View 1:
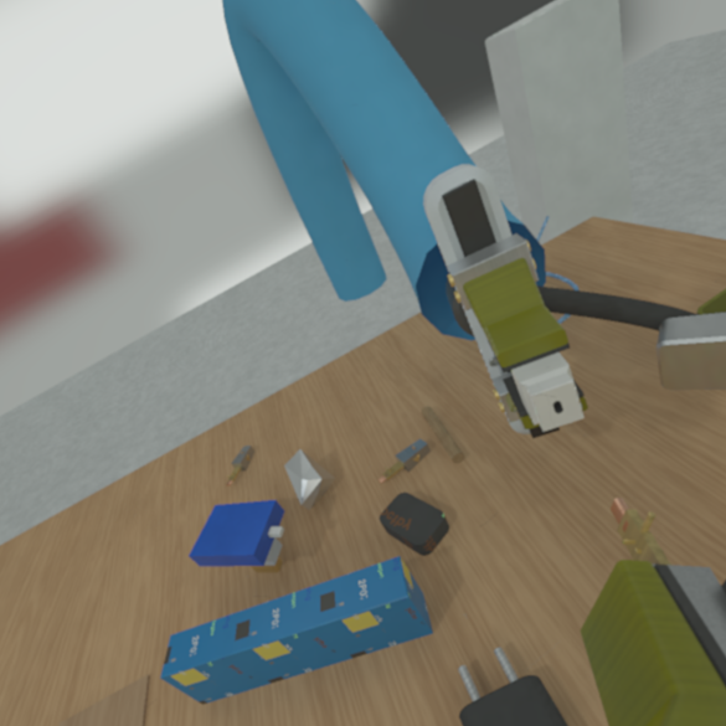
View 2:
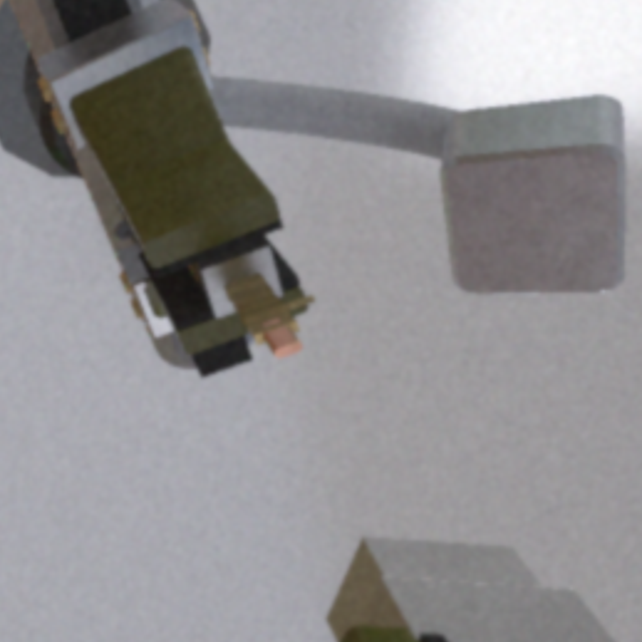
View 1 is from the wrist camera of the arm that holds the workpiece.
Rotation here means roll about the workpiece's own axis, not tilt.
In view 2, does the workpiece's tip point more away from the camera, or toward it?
Toward
